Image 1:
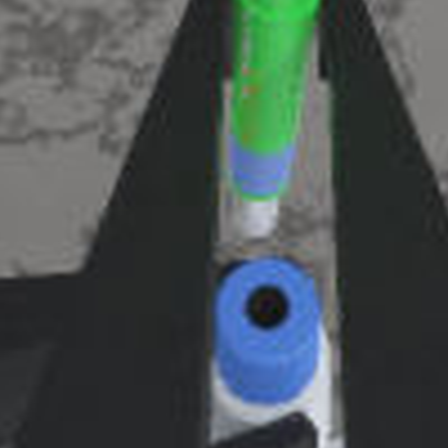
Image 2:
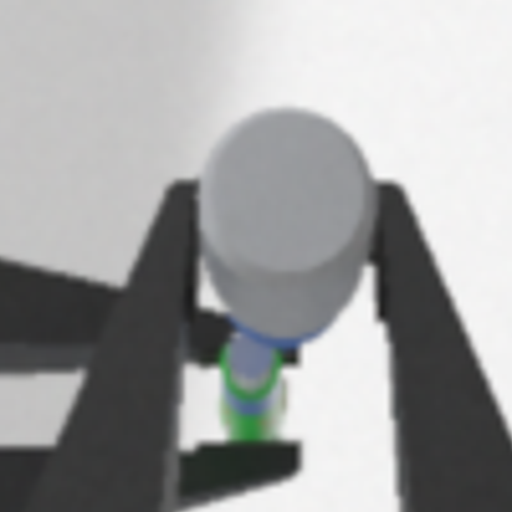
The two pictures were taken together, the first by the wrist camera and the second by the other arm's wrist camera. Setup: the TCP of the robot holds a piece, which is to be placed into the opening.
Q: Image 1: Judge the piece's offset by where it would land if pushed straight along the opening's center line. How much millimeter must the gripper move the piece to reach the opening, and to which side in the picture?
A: 1.6 mm to the right
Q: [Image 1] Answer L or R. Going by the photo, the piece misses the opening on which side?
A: L
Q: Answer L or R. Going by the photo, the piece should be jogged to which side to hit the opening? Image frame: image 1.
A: R
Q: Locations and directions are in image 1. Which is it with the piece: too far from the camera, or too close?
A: Too close to the camera, 4.0 mm.
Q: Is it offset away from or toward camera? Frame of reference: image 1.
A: Toward
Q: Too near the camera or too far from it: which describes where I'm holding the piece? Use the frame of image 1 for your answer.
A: Too near the camera.
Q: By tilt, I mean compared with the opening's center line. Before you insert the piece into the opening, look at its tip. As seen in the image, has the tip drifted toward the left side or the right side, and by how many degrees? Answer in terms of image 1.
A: The left side, 5 degrees
